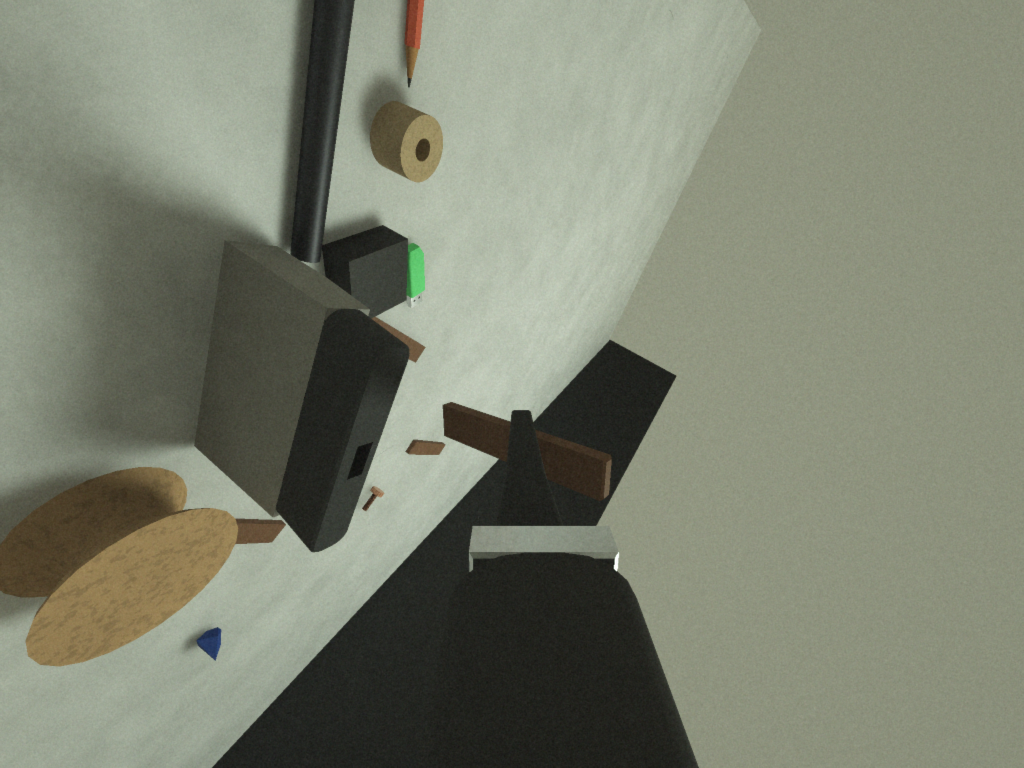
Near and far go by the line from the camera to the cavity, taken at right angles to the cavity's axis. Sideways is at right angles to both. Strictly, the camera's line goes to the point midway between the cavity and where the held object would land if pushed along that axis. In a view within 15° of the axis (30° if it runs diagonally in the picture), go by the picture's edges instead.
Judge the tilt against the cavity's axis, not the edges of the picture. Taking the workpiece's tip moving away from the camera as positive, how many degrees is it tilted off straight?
21.9°
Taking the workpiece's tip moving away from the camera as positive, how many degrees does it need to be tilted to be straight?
-21.9°
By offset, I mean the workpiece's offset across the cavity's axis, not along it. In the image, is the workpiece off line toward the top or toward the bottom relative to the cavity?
Toward the top
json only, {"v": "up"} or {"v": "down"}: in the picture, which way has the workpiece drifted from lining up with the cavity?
{"v": "up"}
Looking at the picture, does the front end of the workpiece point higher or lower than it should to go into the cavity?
lower
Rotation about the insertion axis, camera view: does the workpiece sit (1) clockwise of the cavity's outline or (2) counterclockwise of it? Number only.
2
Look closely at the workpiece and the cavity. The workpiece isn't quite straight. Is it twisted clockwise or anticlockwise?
anticlockwise
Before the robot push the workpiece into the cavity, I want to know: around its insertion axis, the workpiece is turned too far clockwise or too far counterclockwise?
Too far counterclockwise
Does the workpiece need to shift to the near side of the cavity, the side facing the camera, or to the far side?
near
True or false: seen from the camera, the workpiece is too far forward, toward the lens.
False
